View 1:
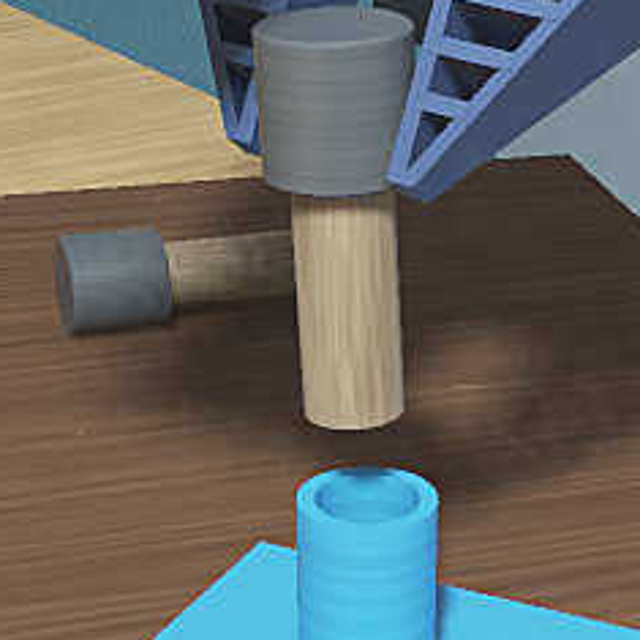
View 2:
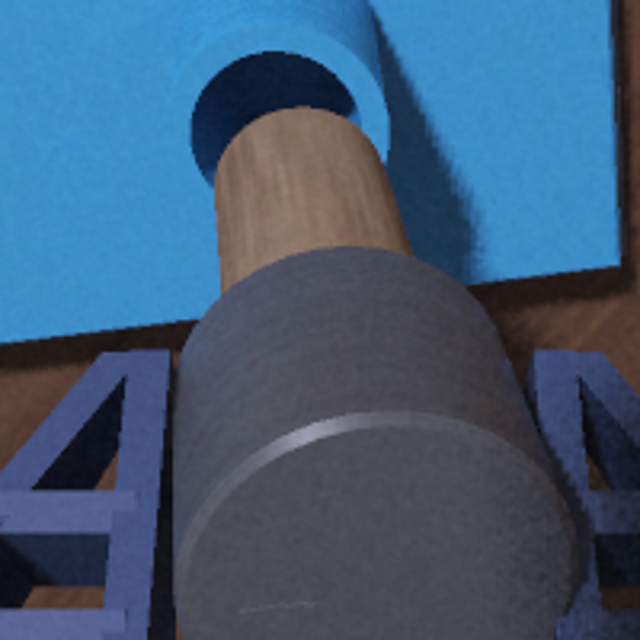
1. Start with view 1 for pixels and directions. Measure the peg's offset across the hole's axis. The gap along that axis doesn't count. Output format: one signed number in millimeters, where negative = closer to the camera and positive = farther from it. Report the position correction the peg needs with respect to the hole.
-0.8
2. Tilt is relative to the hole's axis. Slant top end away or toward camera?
toward
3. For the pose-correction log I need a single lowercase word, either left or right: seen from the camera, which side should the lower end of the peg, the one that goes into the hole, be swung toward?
left
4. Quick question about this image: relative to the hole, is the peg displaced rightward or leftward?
It's displaced leftward.
